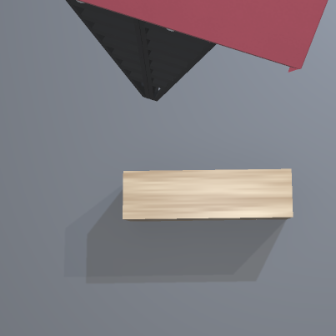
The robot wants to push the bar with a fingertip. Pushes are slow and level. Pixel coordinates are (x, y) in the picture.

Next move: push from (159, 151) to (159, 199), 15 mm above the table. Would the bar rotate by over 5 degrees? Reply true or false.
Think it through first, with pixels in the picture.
In the picture, it goes mostly down.
The center of mass is at (208, 196).
The push's line passes left of the center of mass.
Pushing down, left of the center of mass, turns it counterclockwise.
Answer: true
